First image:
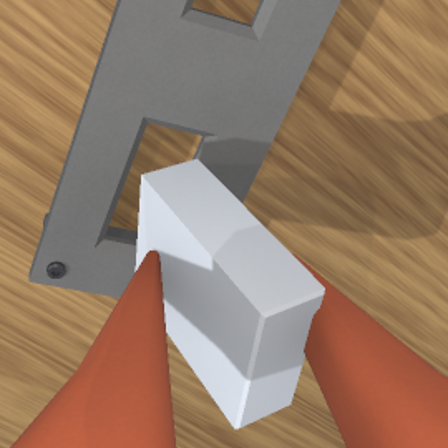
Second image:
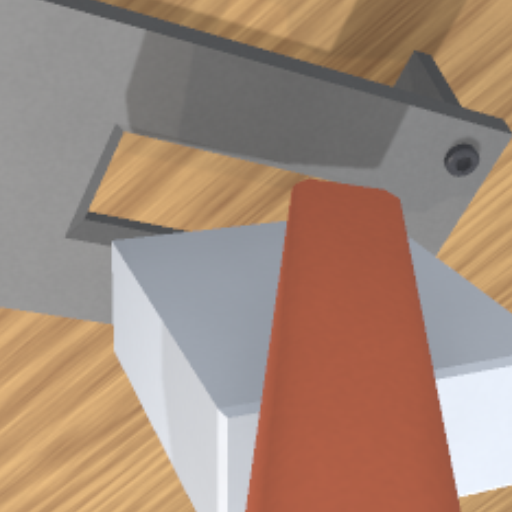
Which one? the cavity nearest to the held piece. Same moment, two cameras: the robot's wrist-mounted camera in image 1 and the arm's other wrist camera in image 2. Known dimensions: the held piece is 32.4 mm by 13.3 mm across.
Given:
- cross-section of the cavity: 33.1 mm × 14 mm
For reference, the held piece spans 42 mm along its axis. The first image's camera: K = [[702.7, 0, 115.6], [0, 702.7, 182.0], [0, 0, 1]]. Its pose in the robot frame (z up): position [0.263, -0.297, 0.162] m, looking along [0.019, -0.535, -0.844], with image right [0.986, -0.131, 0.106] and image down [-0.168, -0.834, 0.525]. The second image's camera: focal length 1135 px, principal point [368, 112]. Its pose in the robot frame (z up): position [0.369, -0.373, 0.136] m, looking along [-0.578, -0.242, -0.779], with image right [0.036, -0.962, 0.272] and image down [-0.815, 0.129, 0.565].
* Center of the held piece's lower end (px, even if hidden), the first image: [162, 224]
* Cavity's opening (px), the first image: [153, 194]
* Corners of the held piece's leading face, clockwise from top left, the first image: [142, 174], [192, 160], [180, 266], [135, 282]
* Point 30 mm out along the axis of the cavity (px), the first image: [176, 275]
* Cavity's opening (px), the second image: [229, 211]
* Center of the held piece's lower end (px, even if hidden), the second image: [247, 275]
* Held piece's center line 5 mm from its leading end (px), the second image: [260, 291]
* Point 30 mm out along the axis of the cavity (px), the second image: [278, 388]
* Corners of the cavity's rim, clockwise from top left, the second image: [125, 140], [363, 196], [318, 273], [85, 228]
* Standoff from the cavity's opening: 12.3 mm
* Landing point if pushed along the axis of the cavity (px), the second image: [229, 210]
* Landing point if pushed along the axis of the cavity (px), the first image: [154, 193]
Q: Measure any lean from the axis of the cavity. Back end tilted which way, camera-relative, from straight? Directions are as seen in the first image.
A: Away from the camera.
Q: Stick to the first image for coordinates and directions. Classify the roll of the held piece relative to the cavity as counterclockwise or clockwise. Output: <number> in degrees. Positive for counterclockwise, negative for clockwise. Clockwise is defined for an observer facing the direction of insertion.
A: 18
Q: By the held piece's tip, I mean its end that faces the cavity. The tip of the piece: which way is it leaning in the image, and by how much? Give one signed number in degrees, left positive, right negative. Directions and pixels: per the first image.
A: 18°
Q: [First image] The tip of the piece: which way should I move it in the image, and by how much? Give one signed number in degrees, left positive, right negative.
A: -18°
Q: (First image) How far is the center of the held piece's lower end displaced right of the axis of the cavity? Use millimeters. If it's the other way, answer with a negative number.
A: 0.2
